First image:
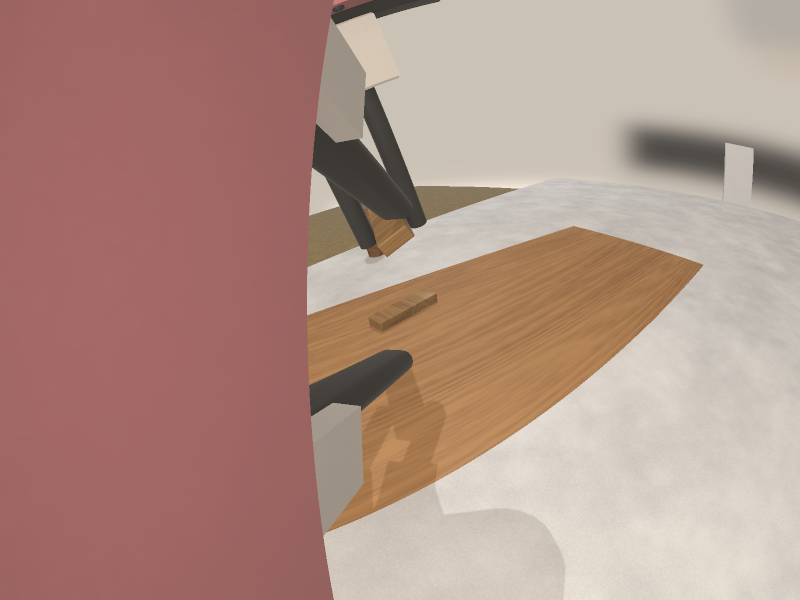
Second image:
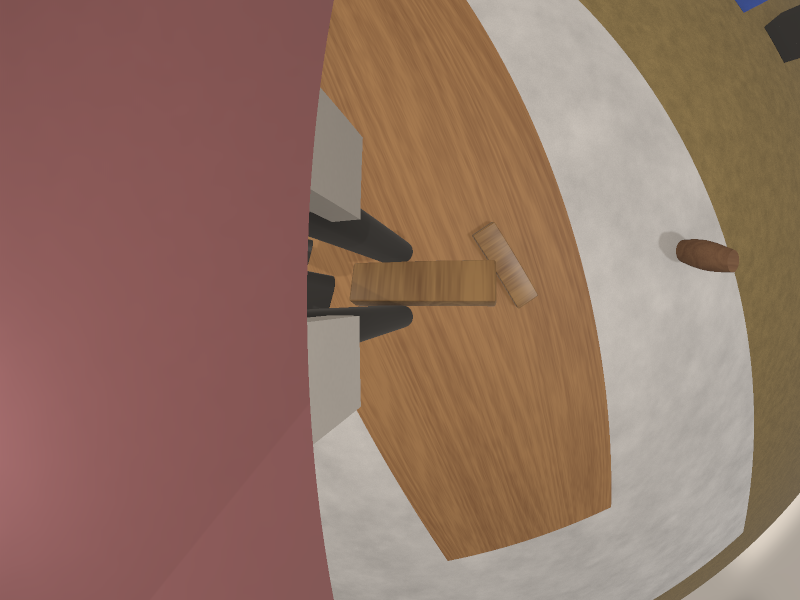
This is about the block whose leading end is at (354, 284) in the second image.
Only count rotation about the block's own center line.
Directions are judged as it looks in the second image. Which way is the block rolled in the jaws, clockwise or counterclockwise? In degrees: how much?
Clockwise, 17.0 deg

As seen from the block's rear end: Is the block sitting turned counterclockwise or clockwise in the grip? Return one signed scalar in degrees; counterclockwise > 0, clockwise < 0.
-17.0
